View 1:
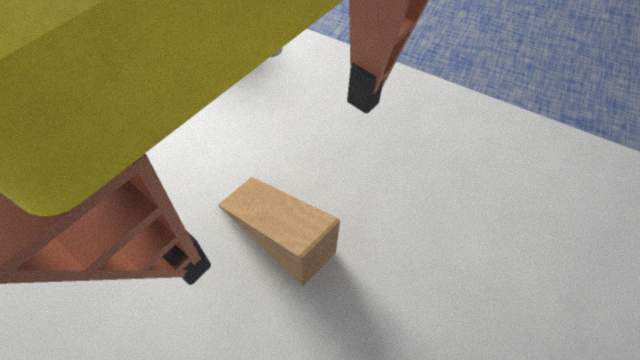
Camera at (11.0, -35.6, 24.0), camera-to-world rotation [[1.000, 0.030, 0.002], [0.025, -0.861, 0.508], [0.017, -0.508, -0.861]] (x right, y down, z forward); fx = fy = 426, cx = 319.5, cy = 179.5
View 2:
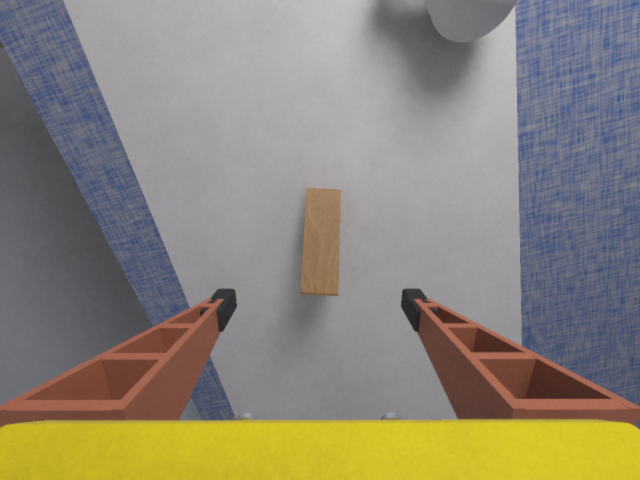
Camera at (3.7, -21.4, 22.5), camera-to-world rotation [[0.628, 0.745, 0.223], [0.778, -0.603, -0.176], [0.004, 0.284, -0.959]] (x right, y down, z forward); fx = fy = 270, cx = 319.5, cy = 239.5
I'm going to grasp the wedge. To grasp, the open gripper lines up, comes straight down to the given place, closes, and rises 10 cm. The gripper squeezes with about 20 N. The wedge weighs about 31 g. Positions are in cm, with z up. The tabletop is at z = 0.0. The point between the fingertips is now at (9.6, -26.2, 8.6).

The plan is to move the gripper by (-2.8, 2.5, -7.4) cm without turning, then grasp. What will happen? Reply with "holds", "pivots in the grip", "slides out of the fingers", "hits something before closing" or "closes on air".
holds

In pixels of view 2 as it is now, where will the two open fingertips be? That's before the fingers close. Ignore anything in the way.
(261, 210) and (380, 210)
